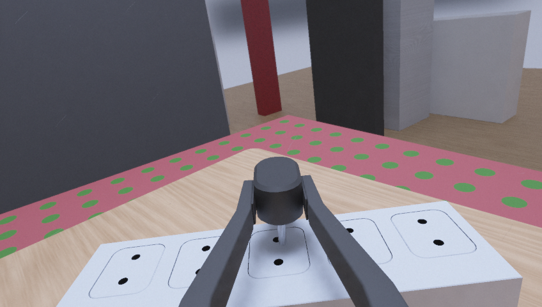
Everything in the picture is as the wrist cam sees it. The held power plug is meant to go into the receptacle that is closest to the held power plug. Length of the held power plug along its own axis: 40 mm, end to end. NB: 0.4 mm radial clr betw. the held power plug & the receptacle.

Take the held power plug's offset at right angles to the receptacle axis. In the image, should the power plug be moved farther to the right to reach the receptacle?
No
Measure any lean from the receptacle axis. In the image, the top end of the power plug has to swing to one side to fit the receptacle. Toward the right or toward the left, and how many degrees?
Toward the left, 3°
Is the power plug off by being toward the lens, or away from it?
Away from the lens, 12.7 mm.
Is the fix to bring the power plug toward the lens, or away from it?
Toward the lens, 12.7 mm.
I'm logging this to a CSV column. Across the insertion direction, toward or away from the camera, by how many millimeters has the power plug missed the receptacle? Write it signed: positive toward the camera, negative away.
-12.7
